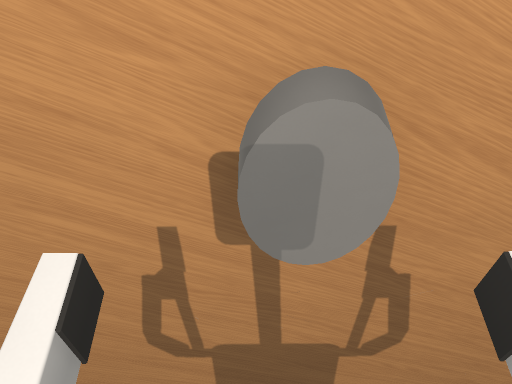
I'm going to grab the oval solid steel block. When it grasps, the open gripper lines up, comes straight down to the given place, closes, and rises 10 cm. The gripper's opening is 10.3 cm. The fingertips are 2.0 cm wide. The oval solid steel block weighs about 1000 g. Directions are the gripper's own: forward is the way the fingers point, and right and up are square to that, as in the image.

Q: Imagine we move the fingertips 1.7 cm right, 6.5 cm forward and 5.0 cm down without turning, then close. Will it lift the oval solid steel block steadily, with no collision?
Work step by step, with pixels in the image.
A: Open fingertips: (199, 203) and (429, 202)
Their height above the table: 2.5 cm
Way in: clear.
Between the pads: nothing. They close 0.4 cm short of it.
Answer: No.

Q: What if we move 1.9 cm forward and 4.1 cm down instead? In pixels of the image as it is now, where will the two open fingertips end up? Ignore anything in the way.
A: (138, 285) and (423, 283)
